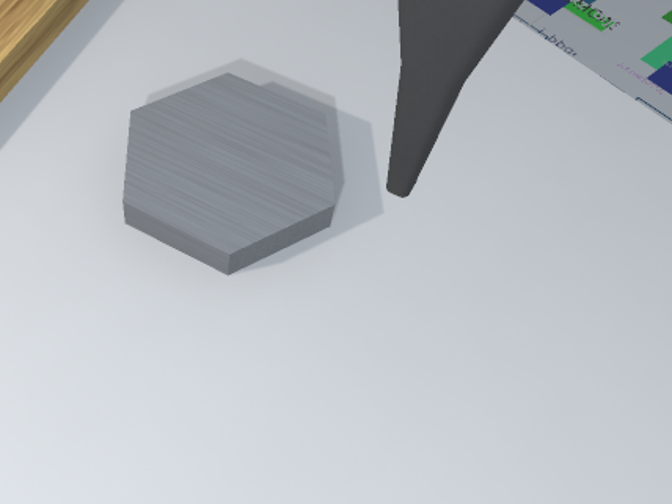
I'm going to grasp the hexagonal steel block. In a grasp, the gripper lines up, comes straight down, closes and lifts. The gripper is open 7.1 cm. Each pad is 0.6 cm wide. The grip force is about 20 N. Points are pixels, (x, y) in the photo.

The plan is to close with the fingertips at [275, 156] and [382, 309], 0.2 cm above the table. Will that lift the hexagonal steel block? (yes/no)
no
